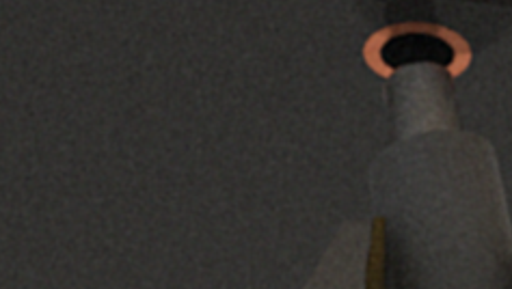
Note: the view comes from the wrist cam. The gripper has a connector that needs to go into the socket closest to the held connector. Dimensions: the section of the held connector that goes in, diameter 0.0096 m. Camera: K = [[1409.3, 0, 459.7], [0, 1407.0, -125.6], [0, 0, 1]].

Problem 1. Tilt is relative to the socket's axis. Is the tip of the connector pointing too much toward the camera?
No
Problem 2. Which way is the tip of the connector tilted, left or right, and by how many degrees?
Left, 11 degrees
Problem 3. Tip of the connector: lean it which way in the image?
Right
